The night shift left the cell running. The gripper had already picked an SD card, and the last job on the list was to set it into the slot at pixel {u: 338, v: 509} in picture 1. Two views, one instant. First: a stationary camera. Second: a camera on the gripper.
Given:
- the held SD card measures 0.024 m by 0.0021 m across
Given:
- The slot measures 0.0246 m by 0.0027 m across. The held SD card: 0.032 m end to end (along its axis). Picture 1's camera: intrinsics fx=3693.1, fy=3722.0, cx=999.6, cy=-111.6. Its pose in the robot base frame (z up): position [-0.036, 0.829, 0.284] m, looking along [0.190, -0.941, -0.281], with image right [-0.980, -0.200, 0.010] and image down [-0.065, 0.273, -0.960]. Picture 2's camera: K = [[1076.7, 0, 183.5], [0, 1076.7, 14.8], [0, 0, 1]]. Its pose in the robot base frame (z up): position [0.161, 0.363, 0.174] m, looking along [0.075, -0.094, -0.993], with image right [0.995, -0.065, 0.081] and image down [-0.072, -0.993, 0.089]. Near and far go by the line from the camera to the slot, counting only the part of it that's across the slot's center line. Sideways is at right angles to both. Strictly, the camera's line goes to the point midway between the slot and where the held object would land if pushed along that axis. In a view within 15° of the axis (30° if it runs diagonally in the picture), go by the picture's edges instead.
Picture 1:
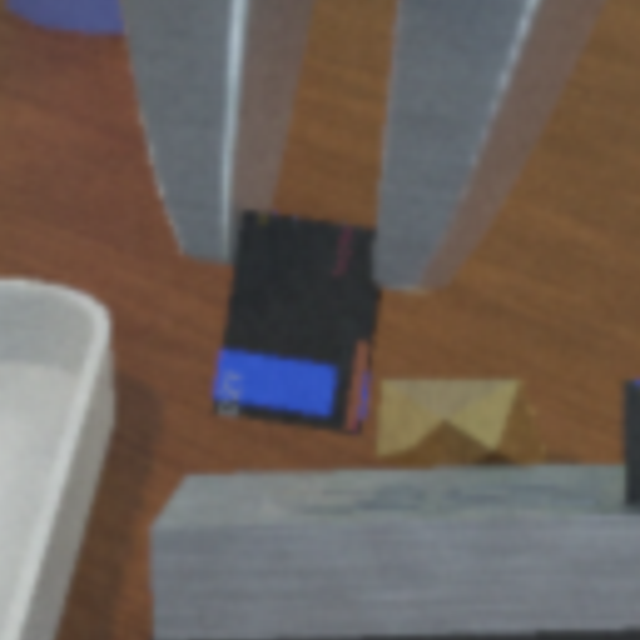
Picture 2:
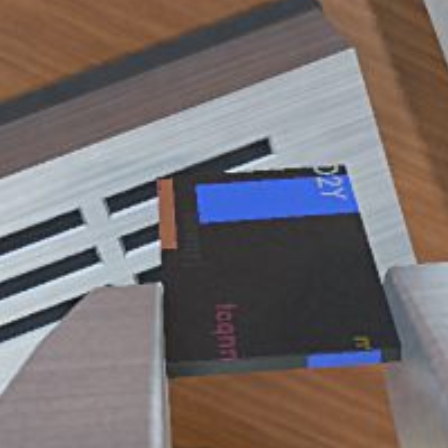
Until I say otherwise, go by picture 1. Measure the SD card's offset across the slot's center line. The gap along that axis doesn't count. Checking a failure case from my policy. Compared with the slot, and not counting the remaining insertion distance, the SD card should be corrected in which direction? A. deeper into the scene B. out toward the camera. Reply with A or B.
A
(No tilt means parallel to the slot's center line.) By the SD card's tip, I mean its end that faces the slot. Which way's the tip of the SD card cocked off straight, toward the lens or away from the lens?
Toward
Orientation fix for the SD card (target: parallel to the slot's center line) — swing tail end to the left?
Yes
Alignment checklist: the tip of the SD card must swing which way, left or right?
right
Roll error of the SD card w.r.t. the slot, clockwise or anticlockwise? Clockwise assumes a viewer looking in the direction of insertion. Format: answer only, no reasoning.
Clockwise
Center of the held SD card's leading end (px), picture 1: (286, 424)
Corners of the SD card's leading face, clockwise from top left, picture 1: (211, 413), (216, 412), (360, 435), (356, 435)
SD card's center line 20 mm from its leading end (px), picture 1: (305, 296)
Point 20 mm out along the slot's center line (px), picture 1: (335, 382)
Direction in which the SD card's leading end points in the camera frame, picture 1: [-0.13, 0.99, -0.08]
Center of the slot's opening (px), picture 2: (190, 177)
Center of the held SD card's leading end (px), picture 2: (251, 176)
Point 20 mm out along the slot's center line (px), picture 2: (216, 250)
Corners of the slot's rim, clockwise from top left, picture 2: (105, 200), (268, 138), (274, 155), (111, 216)
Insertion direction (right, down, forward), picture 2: [-0.16, -0.31, 0.94]
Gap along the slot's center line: 15 mm
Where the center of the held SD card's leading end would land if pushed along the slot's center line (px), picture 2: (228, 129)
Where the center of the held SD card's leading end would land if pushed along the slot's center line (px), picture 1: (287, 517)
